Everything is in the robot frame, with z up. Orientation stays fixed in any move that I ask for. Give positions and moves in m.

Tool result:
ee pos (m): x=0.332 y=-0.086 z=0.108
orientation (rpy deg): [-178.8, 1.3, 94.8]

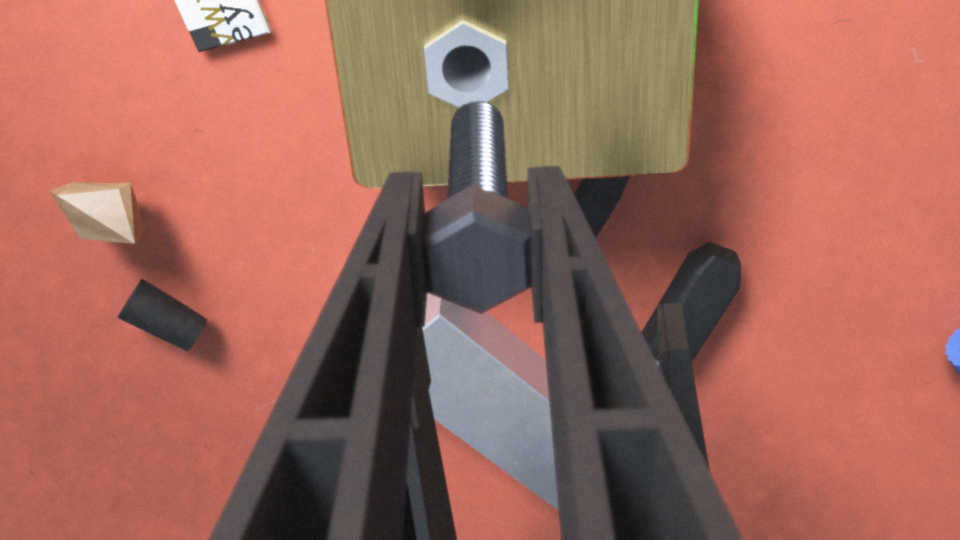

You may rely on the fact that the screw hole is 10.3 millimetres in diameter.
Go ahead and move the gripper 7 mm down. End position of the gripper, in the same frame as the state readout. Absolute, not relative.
x=0.332 y=-0.086 z=0.101

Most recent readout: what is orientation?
[-178.8, 1.3, 94.8]
